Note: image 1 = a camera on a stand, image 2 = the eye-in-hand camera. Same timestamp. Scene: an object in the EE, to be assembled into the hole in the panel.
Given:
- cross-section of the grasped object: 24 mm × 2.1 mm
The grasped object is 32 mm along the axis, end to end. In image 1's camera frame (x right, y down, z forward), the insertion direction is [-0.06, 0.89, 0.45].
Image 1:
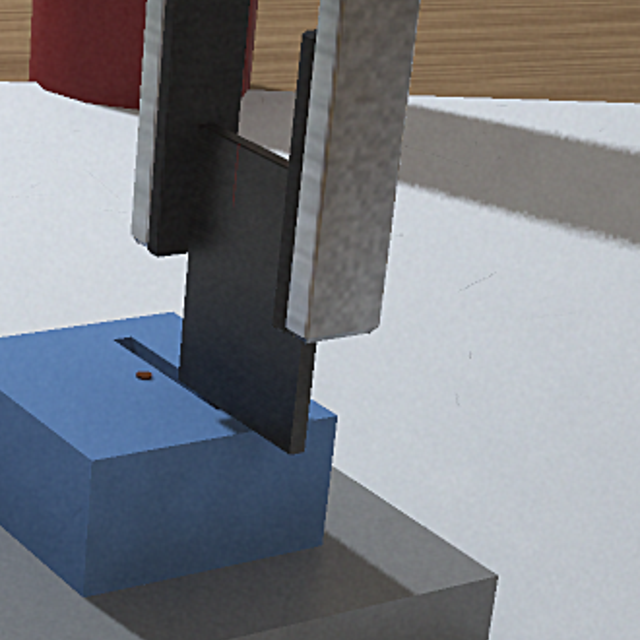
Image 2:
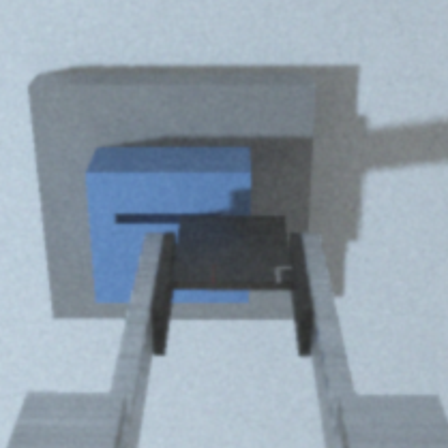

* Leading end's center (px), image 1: [238, 415]
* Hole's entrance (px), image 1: [173, 372]
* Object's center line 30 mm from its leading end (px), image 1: [262, 169]
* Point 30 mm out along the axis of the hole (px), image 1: [192, 134]
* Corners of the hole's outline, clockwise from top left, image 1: [112, 339], [131, 336], [237, 407], [217, 410]
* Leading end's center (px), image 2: [232, 219]
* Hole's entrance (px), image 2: [167, 218]
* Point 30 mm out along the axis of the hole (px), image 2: [156, 280]
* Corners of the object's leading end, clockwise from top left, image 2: [180, 215], [284, 215], [284, 223], [180, 223]
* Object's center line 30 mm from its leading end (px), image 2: [232, 281]
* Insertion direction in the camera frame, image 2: [0.02, -0.45, 0.90]
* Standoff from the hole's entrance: 0.02 cm
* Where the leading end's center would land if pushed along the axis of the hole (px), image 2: [232, 219]
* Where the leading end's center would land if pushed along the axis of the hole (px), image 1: [238, 417]

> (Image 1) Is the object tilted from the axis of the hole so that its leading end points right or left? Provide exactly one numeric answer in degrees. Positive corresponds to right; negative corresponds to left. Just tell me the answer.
0

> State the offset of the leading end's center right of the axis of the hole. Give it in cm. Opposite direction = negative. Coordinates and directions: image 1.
0.84

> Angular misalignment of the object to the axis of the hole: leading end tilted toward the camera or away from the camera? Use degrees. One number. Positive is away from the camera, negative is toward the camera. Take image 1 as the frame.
0

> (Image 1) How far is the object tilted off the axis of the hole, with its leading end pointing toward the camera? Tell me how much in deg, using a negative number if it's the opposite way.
0

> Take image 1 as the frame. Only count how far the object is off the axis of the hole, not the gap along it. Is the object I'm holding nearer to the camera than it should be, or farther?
It's nearer than it should be.
